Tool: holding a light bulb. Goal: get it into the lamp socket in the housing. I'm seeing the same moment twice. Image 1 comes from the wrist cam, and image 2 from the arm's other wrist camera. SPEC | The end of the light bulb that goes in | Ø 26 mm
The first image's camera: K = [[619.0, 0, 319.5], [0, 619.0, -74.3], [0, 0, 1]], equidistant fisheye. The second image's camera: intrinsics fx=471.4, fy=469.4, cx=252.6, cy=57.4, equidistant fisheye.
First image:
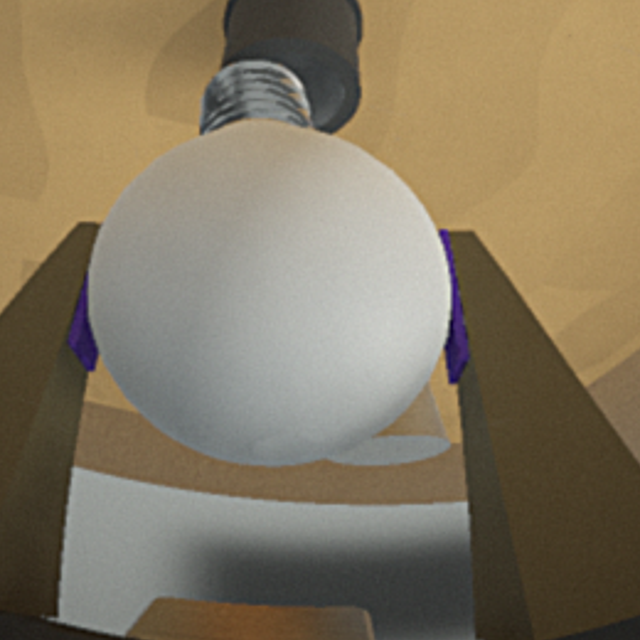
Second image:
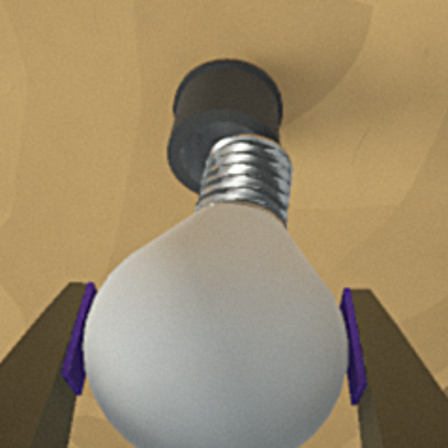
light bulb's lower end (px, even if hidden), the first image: (254,102)
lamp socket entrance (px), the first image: (288,95)
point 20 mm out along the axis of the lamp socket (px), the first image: (285,155)
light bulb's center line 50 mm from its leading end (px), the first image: (265,253)
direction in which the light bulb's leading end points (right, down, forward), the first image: [-0.13, -0.29, 0.95]
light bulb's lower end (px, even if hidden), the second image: (250,162)
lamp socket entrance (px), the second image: (223,158)
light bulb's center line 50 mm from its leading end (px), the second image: (222,314)
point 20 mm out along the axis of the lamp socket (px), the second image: (220,201)
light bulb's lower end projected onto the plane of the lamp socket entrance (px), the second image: (251,157)
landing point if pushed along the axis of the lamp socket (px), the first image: (255,95)
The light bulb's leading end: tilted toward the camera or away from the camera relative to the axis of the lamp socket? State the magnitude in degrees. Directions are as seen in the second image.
toward, 10°
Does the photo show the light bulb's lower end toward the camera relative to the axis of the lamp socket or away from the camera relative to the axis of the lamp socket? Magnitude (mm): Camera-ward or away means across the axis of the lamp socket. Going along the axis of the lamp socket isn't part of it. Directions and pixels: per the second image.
toward, 0.8 mm
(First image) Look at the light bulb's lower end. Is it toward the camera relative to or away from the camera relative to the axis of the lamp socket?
away
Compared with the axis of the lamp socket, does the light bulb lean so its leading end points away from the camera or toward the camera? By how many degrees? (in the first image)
away, 11°
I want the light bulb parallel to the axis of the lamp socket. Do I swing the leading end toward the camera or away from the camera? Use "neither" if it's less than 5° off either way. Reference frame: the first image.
toward
